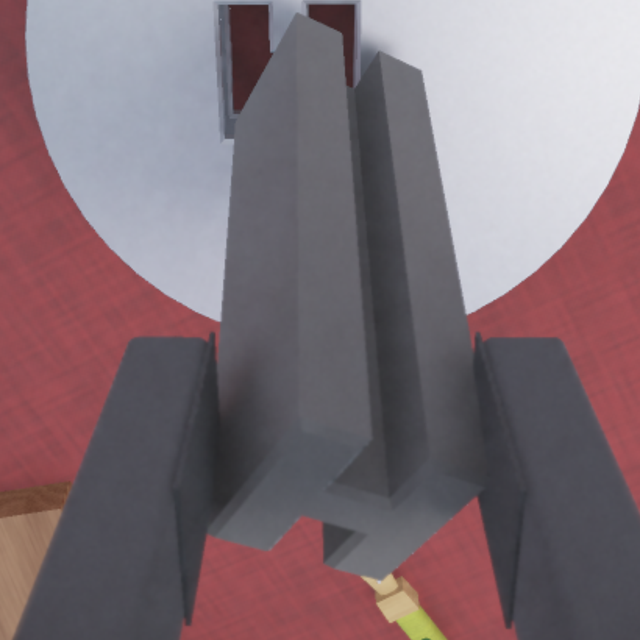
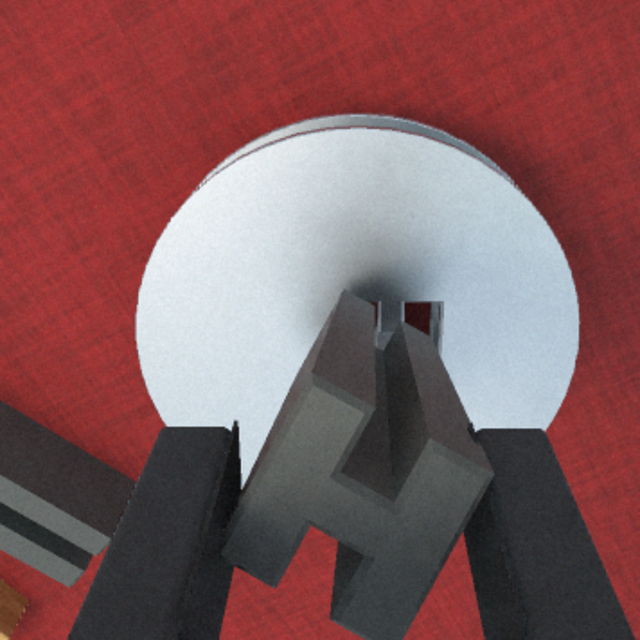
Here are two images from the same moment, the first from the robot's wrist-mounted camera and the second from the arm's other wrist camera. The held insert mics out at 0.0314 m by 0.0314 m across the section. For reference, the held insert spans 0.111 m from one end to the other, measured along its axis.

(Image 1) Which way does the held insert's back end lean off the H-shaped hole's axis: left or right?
Right
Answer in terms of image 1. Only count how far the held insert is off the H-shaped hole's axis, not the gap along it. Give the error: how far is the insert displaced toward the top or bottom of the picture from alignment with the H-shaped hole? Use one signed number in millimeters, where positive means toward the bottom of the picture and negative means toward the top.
+2 mm
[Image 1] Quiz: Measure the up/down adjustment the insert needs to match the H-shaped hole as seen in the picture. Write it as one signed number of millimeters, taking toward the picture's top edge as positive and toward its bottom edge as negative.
+2 mm
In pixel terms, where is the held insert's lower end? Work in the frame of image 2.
(363, 355)
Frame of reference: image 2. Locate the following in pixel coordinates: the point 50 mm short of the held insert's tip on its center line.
(360, 400)
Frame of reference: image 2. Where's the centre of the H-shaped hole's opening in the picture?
(390, 347)
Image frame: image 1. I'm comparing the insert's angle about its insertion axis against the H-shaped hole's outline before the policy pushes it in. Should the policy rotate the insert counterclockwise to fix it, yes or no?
Yes.
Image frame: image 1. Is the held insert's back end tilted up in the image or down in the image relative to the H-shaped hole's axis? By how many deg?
Down, 18°
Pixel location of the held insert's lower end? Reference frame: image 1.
(326, 93)
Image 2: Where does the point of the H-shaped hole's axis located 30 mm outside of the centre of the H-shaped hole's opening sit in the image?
(395, 400)
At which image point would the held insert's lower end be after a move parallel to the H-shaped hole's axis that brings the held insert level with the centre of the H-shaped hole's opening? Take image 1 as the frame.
(326, 83)
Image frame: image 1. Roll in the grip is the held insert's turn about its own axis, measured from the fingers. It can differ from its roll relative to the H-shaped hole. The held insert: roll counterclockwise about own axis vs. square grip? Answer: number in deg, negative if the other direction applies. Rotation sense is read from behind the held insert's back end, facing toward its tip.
-28
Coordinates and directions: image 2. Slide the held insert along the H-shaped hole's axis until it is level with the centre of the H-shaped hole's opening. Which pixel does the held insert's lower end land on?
(363, 341)
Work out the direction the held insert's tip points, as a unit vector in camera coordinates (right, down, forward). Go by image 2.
[0.03, 0.00, 1.00]
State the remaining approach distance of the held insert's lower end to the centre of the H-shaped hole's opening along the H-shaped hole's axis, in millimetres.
9 mm
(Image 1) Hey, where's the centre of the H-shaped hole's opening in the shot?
(288, 74)
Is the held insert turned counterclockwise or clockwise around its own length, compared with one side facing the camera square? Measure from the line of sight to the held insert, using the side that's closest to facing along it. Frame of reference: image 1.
Clockwise
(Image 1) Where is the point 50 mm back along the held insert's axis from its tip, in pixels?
(333, 237)
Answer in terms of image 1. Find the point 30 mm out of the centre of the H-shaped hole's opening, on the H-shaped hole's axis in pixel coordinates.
(282, 108)
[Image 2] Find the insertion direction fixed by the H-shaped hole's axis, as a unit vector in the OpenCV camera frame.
[0.00, -0.31, 0.95]
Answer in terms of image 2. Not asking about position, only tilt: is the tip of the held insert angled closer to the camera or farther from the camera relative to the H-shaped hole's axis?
Farther
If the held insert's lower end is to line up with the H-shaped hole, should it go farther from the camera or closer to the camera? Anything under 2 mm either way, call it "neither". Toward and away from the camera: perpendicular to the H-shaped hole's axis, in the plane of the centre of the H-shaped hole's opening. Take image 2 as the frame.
Farther
